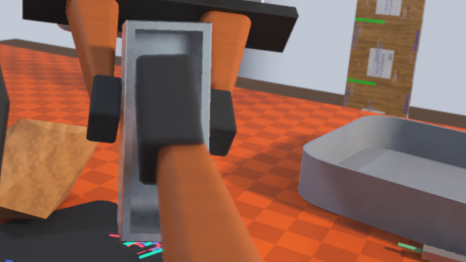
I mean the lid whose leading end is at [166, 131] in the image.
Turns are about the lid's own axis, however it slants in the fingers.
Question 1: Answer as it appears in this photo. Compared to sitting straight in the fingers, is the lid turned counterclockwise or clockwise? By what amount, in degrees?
Counterclockwise, 6 degrees

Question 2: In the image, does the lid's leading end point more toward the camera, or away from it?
Toward

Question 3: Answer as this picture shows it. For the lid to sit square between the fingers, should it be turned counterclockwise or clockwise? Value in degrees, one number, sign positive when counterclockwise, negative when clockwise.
-6

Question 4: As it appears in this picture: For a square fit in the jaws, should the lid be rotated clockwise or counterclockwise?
Clockwise
